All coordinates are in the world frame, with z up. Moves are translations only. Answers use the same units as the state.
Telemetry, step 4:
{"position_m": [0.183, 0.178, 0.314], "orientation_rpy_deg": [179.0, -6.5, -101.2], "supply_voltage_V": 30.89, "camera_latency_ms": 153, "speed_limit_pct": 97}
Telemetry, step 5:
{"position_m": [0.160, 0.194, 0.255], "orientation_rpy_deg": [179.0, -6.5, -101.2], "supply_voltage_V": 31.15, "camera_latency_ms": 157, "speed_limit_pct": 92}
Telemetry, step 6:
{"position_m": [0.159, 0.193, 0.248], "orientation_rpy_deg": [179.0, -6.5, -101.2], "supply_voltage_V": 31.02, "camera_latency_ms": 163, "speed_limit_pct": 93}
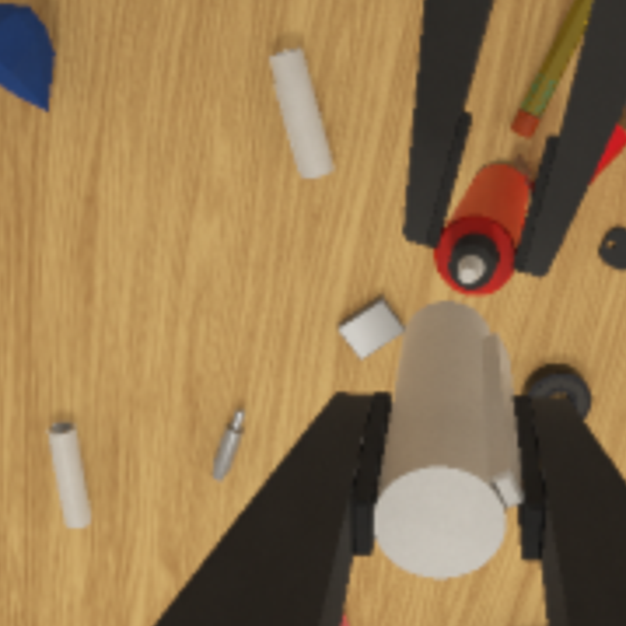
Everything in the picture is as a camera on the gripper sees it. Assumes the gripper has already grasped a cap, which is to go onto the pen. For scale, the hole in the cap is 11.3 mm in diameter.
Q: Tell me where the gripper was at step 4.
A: [0.183, 0.178, 0.314]
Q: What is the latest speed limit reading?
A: 93%
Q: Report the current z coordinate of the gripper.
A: 0.248
